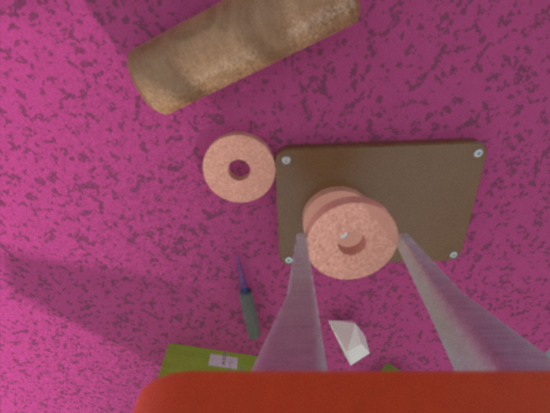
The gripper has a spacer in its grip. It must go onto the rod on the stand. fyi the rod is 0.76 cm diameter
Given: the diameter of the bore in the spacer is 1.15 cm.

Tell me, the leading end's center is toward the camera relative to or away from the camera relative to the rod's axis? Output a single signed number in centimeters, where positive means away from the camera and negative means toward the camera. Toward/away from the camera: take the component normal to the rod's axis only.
-1.53
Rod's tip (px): [341, 233]
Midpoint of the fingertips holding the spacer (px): [351, 238]
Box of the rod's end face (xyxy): [335, 228, 347, 238]
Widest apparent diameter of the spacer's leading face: 90 px
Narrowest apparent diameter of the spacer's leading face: 73 px
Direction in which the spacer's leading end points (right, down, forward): [-0.03, -0.47, 0.88]
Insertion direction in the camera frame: [0.00, -0.48, 0.88]
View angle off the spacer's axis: 35°
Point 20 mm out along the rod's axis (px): [348, 257]
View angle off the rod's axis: 34°
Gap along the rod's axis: 2.55 cm
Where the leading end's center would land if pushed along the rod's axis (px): [339, 206]
